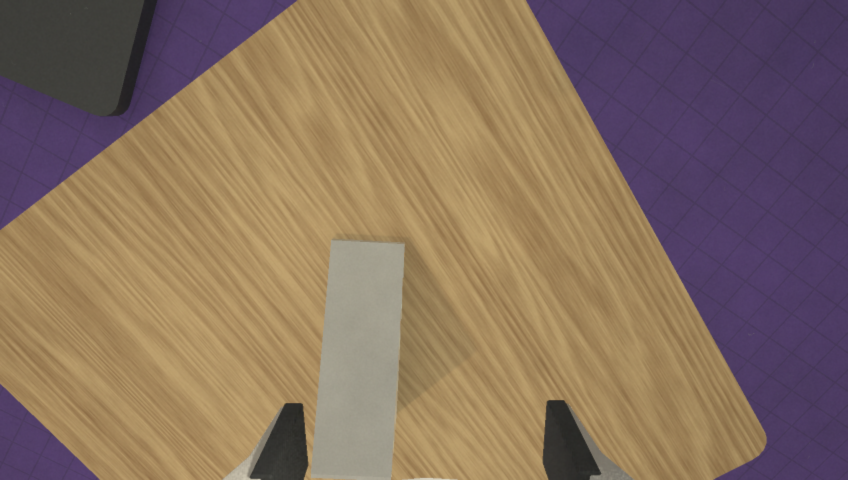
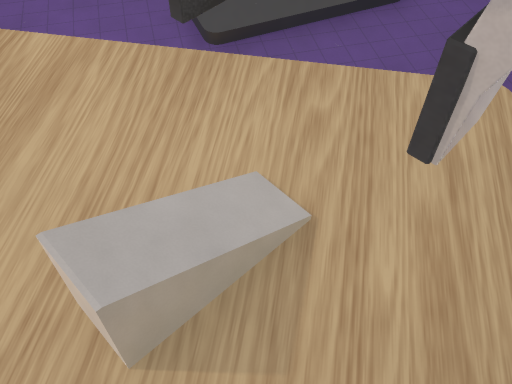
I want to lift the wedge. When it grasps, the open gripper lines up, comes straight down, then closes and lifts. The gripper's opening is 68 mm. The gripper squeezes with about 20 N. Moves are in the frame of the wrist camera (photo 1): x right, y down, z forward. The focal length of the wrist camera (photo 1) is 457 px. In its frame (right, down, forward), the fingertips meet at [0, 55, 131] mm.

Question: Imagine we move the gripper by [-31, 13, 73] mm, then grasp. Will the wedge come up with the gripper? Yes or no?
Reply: No

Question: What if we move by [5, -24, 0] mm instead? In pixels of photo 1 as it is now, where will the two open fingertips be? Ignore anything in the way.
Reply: [324, 349] and [562, 347]

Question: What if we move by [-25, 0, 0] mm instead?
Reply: [219, 434] and [457, 431]

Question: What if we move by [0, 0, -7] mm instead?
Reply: [299, 445] and [550, 442]

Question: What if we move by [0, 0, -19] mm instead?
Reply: [286, 467] and [564, 464]

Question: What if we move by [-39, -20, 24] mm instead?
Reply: [210, 346] and [410, 344]

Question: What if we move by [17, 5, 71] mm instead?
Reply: [385, 376] and [539, 374]

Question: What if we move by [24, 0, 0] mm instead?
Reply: [389, 434] and [627, 431]

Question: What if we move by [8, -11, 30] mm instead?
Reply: [350, 367] and [543, 365]
